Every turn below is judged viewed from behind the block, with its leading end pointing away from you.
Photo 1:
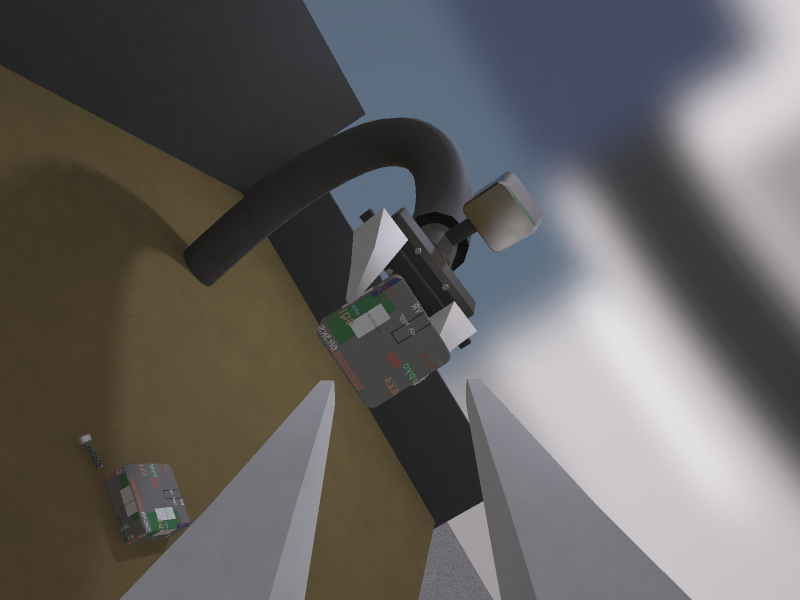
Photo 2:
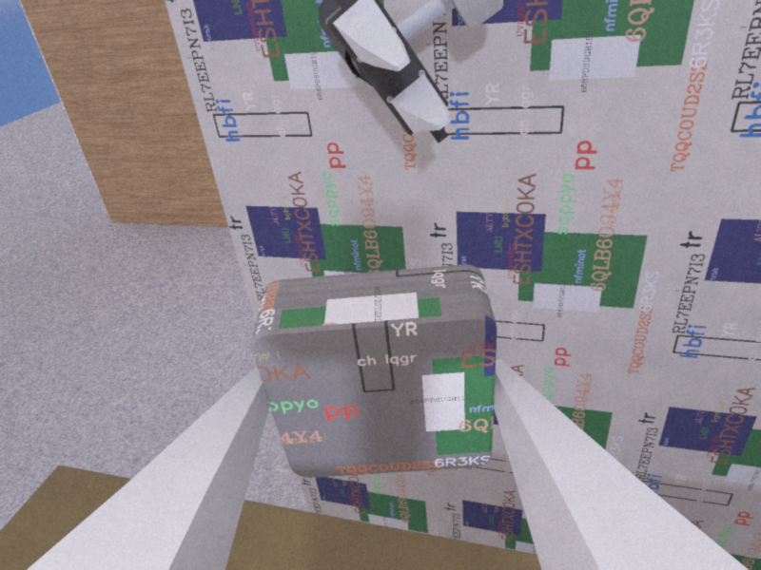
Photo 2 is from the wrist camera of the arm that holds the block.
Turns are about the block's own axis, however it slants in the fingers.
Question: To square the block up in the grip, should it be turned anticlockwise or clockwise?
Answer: clockwise
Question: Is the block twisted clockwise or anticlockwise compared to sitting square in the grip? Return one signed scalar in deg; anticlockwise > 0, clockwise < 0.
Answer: +5
